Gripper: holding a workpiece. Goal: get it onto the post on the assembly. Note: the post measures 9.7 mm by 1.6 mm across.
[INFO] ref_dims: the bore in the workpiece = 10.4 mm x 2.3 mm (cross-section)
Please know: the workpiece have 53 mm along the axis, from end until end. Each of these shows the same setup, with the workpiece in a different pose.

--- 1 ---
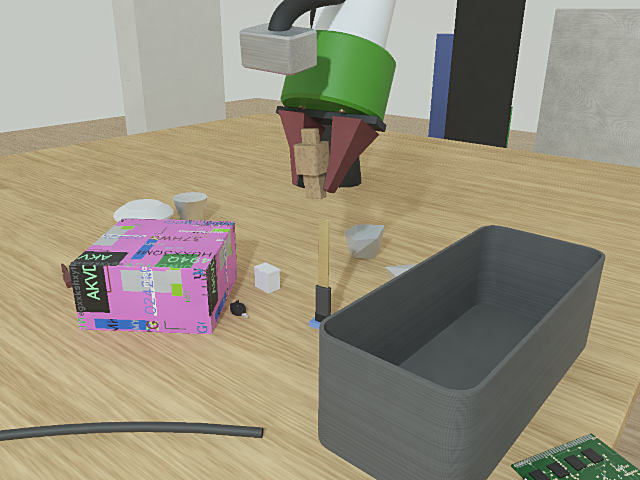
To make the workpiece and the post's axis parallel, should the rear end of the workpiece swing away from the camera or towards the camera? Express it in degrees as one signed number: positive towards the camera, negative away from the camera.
3
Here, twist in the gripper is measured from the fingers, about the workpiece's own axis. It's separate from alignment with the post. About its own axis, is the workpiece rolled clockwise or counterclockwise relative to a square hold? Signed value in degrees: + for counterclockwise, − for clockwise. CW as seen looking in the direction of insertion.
-9
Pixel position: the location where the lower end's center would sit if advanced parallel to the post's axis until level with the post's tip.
x=315, y=220

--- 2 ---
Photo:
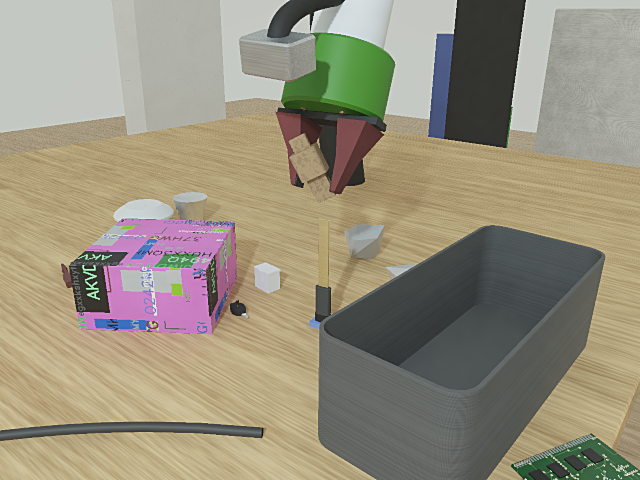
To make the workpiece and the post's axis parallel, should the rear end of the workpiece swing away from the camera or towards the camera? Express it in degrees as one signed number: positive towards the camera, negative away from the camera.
7
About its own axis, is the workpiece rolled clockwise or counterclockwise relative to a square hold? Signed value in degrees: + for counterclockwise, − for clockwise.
23
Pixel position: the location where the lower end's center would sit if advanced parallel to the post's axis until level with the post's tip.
x=326, y=219

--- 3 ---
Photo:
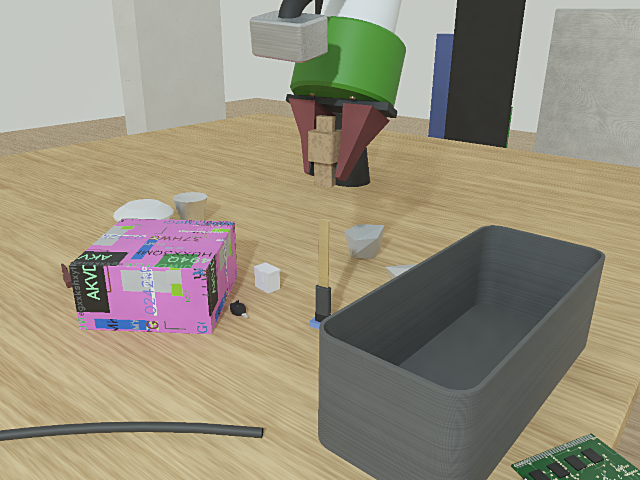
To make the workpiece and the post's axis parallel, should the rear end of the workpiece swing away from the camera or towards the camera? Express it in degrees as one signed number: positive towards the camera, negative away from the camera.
0
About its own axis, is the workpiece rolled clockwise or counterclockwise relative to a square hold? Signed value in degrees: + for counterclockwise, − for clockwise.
0
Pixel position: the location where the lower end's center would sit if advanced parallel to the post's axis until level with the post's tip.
x=324, y=219

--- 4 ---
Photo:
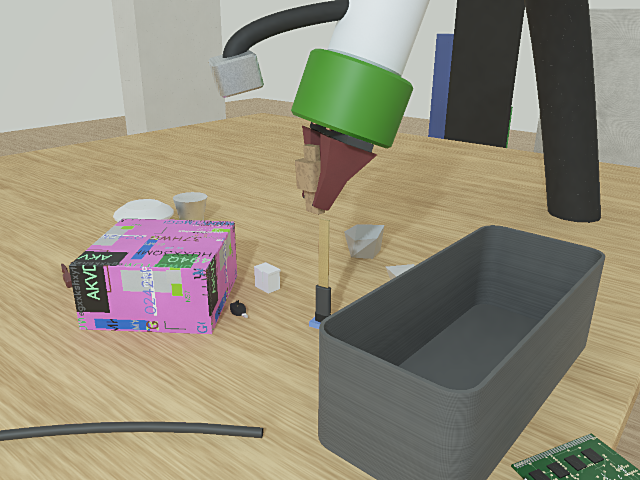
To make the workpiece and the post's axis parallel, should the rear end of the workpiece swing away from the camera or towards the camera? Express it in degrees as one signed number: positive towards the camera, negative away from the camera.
1
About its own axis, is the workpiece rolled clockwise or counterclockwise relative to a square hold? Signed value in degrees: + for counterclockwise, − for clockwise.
23
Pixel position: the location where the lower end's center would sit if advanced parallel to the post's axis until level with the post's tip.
x=315, y=219

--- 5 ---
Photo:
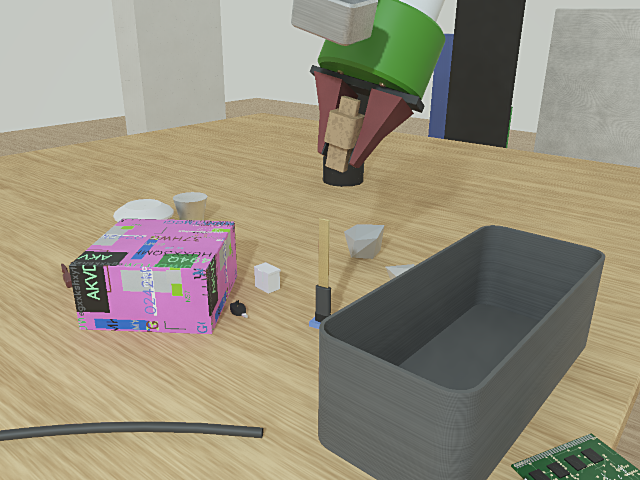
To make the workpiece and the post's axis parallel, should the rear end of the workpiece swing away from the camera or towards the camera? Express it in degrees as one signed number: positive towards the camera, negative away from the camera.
-5
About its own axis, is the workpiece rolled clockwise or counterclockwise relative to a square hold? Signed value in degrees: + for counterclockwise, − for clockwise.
0
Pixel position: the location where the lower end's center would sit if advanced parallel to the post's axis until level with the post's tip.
x=334, y=224

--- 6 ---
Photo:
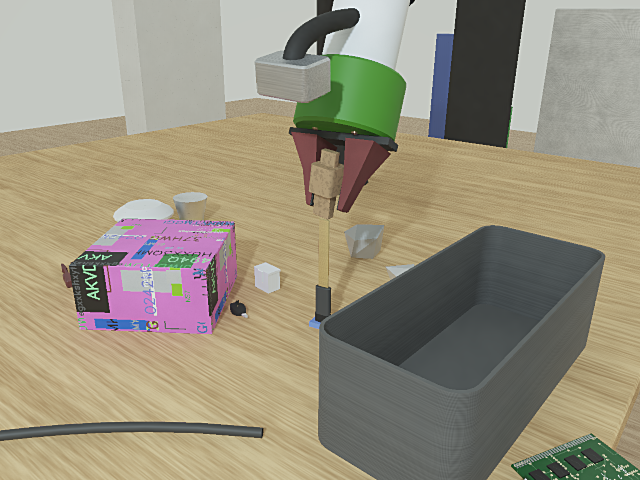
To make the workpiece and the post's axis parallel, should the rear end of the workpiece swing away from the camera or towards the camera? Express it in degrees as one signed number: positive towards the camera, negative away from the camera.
-3
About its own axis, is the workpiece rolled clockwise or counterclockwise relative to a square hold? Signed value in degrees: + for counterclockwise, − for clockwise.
-7
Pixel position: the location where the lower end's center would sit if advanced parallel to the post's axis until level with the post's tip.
x=322, y=218

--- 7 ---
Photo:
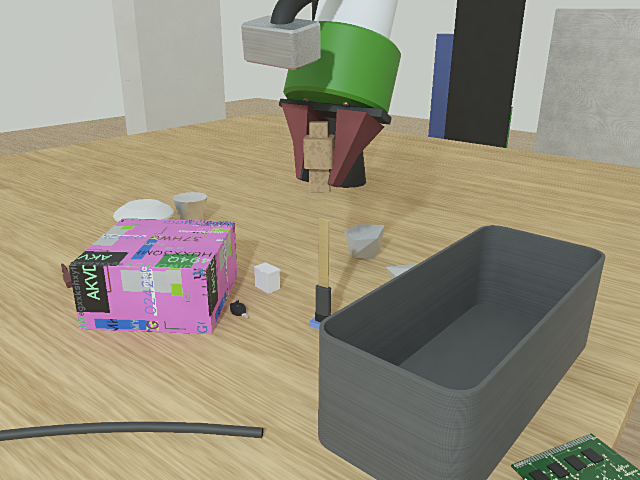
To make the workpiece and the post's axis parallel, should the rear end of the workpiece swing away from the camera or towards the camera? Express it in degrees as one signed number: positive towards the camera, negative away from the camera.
1
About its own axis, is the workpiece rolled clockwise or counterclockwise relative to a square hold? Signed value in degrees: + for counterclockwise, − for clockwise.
21
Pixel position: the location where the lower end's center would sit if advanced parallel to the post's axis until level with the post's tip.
x=319, y=222

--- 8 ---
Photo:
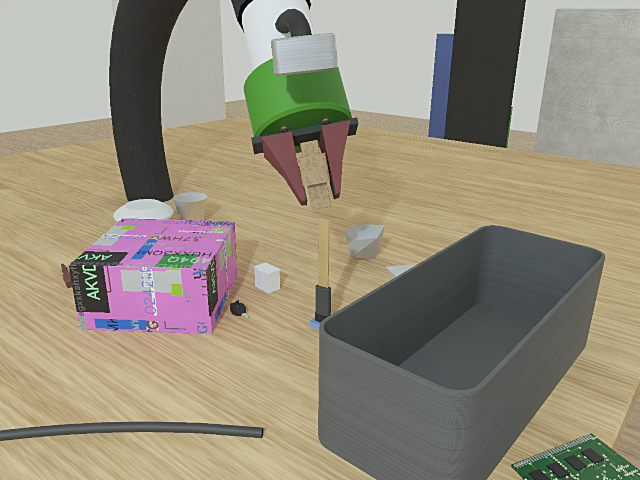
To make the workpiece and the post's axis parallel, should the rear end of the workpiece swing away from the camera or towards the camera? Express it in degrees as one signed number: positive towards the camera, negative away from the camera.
12
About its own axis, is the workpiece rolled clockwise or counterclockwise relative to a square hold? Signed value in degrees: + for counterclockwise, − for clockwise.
-9
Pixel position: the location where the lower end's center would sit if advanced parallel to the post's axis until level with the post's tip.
x=321, y=218
